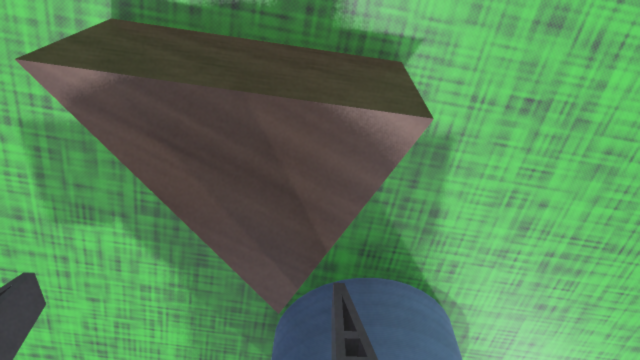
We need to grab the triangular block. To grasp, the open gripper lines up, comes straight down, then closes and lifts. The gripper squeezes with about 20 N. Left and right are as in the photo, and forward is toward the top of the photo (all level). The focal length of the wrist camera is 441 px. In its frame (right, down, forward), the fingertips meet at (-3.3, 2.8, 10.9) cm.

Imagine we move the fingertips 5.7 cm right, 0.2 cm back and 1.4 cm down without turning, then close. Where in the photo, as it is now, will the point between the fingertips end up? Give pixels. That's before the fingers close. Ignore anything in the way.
(407, 264)

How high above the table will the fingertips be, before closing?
2.3 cm

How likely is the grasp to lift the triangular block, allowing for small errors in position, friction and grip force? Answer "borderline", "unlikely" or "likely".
unlikely

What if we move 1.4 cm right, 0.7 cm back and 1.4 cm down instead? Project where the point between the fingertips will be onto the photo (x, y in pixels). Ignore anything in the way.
(254, 276)
